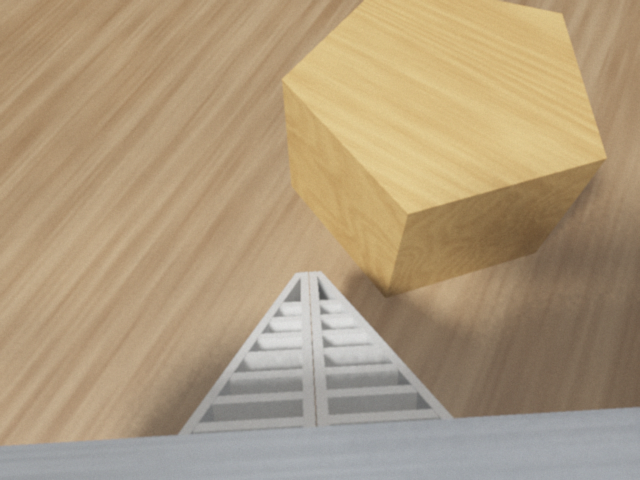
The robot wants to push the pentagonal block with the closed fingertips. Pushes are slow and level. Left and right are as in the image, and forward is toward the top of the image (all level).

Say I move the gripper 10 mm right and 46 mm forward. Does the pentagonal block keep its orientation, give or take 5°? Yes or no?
No

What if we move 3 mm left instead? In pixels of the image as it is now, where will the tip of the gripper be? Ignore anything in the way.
[295, 308]

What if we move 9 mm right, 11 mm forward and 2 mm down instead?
[349, 266]
